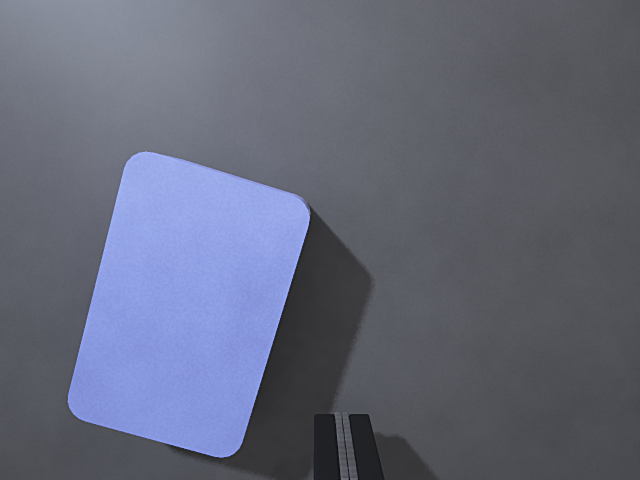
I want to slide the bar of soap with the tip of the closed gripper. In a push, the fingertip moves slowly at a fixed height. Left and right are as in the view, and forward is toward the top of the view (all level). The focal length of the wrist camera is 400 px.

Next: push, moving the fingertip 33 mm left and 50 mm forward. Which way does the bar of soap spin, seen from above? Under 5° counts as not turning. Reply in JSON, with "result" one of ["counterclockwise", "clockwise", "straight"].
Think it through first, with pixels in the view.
The push goes from [341, 438] to [243, 299].
In the view, it goes mostly up.
The center of mass is at [197, 300].
The push's line passes right of the center of mass.
Pushing up, right of the center of mass, turns it counterclockwise.
Answer: {"result": "counterclockwise"}

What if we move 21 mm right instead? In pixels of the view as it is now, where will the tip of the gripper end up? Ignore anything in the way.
[400, 437]
